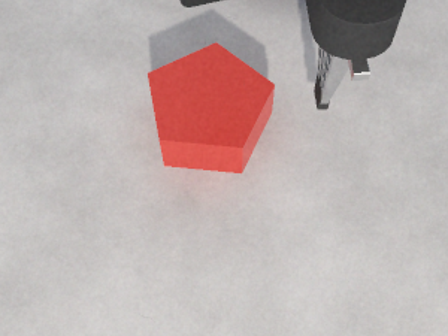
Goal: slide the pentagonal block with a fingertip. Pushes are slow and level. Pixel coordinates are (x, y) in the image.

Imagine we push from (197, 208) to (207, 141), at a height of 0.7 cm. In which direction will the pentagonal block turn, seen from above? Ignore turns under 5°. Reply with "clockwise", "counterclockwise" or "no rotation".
no rotation
